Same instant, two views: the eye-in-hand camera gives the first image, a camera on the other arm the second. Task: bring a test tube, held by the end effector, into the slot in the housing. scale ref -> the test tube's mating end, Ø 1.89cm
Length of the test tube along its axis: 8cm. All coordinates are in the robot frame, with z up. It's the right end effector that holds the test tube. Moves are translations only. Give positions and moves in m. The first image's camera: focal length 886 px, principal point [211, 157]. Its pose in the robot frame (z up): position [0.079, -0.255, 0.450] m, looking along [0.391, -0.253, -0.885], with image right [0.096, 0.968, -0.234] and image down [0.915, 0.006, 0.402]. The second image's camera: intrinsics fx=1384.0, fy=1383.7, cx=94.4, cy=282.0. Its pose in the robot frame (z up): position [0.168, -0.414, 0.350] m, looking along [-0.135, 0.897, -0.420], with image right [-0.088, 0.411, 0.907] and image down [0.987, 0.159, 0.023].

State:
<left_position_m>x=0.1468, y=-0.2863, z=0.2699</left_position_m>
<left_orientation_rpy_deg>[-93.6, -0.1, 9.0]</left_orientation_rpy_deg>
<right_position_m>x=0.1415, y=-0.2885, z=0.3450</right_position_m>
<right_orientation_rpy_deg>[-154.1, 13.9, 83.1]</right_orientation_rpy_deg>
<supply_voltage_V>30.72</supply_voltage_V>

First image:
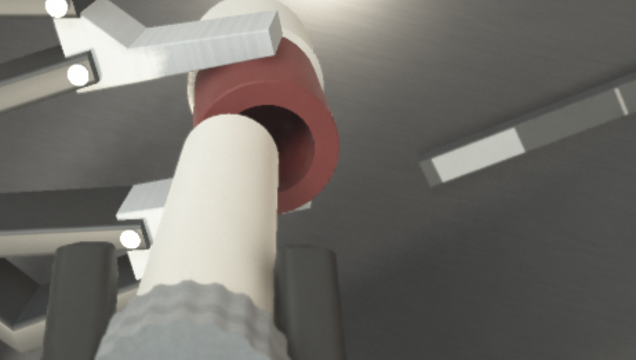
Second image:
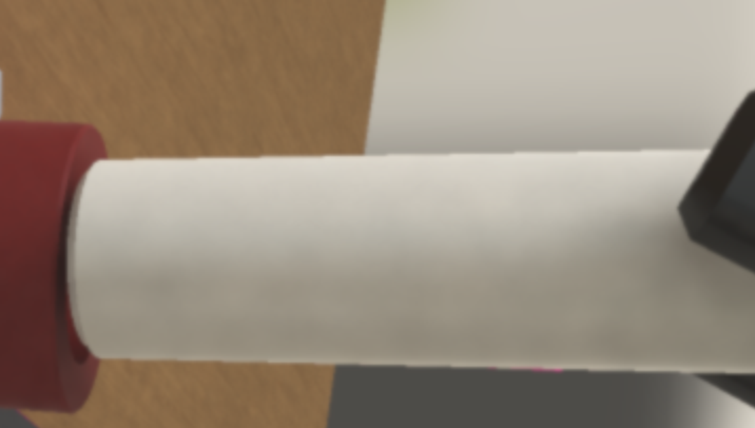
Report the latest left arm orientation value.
[-93.6, -0.1, 9.0]

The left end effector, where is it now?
x=0.1468, y=-0.2863, z=0.2699

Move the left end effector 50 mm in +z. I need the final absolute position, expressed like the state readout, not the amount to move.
x=0.1468, y=-0.2863, z=0.3199
